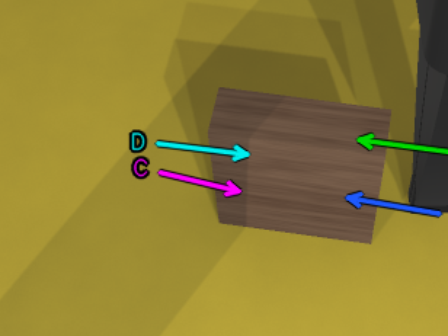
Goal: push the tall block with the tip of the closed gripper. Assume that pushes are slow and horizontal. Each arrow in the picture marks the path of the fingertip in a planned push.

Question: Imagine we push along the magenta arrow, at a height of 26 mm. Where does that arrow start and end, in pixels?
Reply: From (160, 172) to (238, 191)

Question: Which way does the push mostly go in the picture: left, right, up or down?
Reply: right

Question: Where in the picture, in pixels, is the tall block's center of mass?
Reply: (299, 170)

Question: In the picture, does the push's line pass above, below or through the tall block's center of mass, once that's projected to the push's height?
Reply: Below it

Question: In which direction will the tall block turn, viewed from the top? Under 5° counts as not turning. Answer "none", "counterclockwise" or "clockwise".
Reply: counterclockwise
